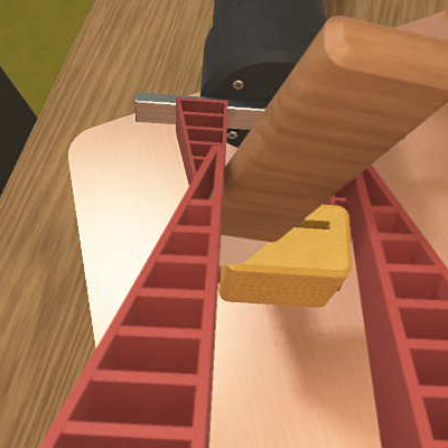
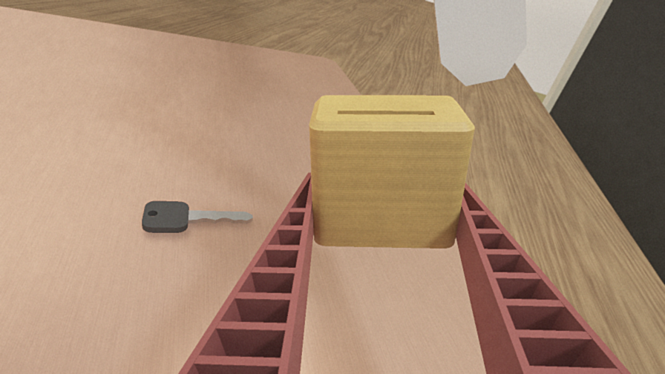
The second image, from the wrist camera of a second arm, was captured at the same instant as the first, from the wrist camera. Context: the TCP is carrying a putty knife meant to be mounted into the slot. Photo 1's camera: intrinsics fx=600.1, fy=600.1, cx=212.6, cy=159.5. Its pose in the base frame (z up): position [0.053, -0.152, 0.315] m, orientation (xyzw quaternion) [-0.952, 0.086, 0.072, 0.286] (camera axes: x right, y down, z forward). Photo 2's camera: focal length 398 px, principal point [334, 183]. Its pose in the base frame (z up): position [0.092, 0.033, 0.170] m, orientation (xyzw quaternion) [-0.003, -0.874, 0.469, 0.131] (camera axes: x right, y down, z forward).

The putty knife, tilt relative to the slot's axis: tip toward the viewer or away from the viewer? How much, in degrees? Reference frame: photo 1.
away, 1°
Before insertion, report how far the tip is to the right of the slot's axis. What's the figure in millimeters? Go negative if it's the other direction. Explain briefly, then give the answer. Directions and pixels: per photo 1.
Tip at [200, 262], slot at [292, 223]
Gap along the axis ≈ 3.6 mm
Pushed straight in, it lands at [200, 266]
Its miss has a component of 77.3 px to the left
Scale that way ≈ 3.07 px/mm
Offset = 77.3 / 3.07 = 25.2 mm
=> -25.2
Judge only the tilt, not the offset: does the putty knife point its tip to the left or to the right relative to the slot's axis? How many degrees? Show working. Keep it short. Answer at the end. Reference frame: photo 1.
Tip at [200, 262]
50 mm back along its center line: [251, 209]
If it were straight, that would be at [207, 192]
The difference has a component of 46.4 px to the right
At about 4.14 px/mm, that's 46.4 / 4.14 = 11.2 mm
Its tail end leans asin(11.2 / 50) = 13° that way, so its tip points to the left
=> left, 13°
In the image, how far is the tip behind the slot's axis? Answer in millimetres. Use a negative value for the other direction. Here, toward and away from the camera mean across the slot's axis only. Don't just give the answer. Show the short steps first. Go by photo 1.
Photo 1: tip at [200, 262], slot at [292, 223]
Photo 2: tip at [484, 81], slot at [385, 112]
Let g be the gap along the axis, d the offset away from photo 1's camera, and s the offset to the right in photo 1
s ≈ -25.2 mm
In photo 1 it looks -22.7 mm out along the axis: 0.43 g + 0.89 d + 0.13 s = -22.7
In photo 2 it looks 9.8 mm out along the axis: 0.95 g - 0.32 d + 0.04 s = 9.8
Solving: g = 3.5 mm, d = -23.5 mm
=> -23.5
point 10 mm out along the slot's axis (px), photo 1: [297, 210]
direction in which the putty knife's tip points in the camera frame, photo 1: [-0.26, 0.41, 0.88]
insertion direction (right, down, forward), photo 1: [-0.05, 0.49, 0.87]
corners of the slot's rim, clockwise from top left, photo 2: [337, 110], [433, 110], [435, 114], [337, 114]
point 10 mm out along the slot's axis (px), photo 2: [387, 74]
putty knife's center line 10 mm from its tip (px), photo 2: [482, 46]
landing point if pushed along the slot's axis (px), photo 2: [482, 93]
